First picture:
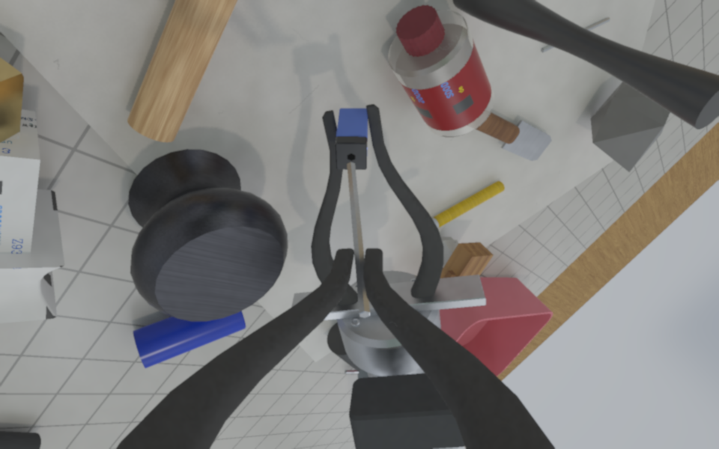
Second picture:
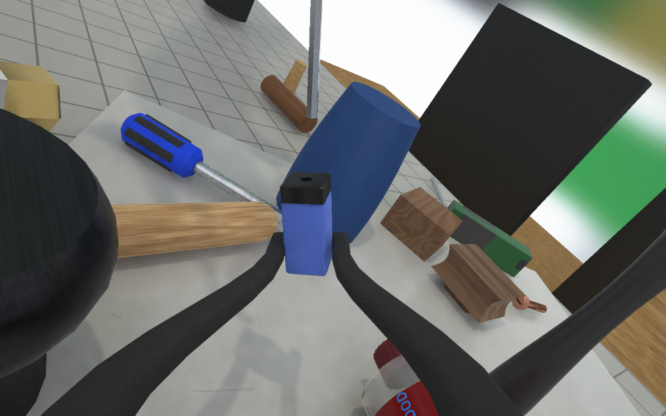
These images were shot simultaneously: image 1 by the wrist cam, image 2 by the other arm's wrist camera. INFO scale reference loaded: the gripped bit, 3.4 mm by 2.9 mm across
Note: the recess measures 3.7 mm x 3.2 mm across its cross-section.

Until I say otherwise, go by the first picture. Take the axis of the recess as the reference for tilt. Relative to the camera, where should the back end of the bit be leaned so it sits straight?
Toward the camera
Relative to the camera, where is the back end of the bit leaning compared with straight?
Away from the camera
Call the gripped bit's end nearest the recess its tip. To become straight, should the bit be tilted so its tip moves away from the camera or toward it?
It should be tilted so its tip moves away from the camera.
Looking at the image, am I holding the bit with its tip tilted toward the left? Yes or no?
Yes
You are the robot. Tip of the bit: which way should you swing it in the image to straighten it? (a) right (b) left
a
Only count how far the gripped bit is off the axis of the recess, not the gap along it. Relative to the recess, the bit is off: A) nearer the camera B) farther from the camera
A
